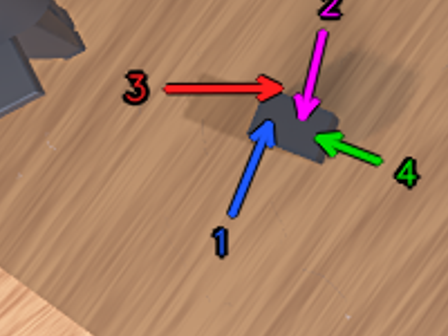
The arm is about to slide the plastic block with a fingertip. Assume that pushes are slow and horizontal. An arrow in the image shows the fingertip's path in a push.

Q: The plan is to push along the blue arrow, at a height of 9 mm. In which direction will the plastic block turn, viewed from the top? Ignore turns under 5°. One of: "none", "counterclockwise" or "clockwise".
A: clockwise
